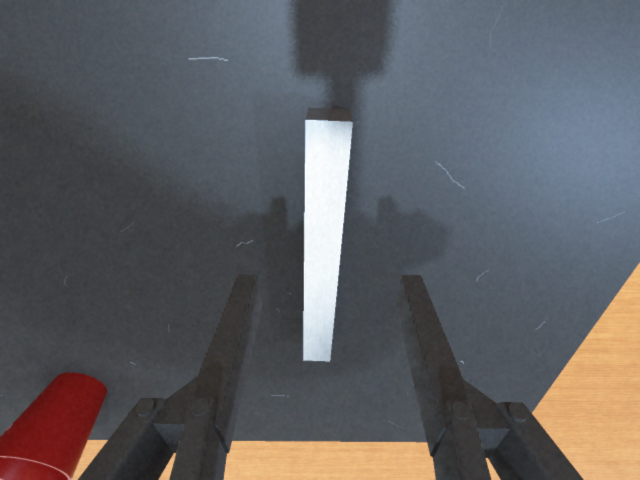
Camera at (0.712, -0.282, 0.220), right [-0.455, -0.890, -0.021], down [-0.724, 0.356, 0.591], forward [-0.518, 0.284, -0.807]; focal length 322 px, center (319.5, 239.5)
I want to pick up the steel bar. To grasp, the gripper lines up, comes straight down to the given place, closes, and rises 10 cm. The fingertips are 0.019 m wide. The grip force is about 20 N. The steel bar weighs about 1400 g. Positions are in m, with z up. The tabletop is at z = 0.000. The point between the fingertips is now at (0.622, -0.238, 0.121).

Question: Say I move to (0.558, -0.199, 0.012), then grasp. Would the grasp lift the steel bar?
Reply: Yes.

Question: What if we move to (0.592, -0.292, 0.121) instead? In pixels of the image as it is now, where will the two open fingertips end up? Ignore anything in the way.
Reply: (401, 297) and (541, 298)

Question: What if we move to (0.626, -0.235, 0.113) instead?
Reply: (253, 274) and (387, 275)
